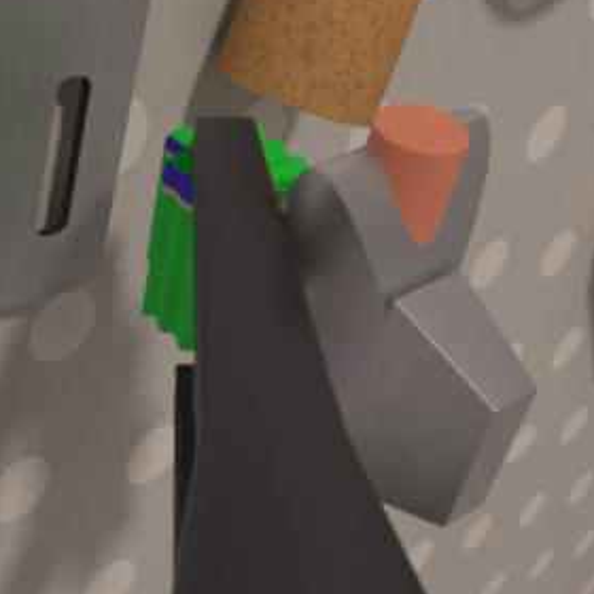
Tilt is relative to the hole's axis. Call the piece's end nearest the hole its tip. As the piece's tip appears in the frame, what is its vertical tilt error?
Tip tilted up
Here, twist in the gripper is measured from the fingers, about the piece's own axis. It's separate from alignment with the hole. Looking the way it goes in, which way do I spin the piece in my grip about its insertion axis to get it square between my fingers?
Counterclockwise
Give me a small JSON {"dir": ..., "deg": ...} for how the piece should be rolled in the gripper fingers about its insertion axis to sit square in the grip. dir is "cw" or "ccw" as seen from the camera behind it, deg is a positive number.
{"dir": "ccw", "deg": 7}
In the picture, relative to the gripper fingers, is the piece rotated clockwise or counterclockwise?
It's rotated clockwise.
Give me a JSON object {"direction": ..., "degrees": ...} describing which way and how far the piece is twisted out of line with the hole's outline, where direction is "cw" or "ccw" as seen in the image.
{"direction": "ccw", "degrees": 10}
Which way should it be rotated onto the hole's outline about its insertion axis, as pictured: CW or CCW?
CW
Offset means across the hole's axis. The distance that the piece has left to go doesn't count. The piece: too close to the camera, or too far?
Too far
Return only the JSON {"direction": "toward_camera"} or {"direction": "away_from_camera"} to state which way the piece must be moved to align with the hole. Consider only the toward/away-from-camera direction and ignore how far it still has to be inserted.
{"direction": "toward_camera"}
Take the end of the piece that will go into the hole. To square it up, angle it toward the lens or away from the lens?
Away from the lens
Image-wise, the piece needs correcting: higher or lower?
Lower
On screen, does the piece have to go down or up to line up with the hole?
Down
